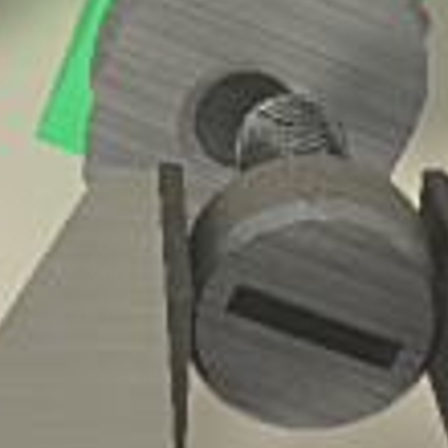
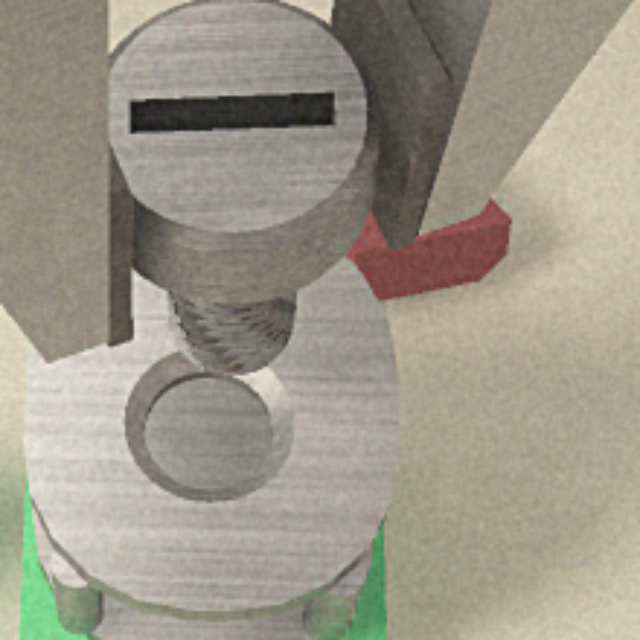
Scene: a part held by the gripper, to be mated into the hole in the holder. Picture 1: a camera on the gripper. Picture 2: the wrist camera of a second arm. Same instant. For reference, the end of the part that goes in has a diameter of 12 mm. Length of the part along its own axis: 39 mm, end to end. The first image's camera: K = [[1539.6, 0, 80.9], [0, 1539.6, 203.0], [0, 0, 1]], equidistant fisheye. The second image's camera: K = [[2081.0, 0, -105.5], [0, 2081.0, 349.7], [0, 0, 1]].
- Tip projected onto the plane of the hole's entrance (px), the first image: (279, 96)

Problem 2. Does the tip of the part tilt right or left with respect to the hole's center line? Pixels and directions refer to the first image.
Right

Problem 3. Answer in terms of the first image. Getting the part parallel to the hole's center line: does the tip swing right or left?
Left
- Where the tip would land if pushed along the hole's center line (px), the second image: (225, 376)
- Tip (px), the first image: (291, 142)
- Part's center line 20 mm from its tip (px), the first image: (302, 225)
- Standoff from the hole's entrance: 13.4 mm

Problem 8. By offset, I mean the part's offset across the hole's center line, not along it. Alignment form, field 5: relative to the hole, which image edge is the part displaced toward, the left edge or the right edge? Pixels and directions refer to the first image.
Right edge

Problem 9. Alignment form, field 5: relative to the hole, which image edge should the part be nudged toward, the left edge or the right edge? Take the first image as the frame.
Left edge

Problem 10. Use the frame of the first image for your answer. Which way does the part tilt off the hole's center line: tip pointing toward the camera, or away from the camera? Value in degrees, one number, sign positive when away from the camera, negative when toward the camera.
1
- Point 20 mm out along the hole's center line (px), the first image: (263, 202)
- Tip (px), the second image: (231, 320)

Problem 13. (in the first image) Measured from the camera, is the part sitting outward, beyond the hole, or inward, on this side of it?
Inward

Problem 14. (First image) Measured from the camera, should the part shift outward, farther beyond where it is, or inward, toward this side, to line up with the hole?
Outward
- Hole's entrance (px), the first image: (248, 127)
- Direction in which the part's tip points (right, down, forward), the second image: [0.15, 0.39, 0.91]
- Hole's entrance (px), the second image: (209, 422)
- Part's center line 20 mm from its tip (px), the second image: (231, 225)

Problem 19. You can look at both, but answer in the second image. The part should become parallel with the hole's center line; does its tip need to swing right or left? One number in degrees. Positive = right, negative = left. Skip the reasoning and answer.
-2

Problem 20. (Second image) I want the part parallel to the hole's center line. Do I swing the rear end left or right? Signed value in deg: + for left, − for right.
-2

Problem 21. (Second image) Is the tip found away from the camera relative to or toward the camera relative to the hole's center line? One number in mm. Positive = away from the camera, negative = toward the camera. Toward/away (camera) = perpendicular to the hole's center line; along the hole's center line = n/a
5.1

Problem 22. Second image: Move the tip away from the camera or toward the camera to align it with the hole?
Toward
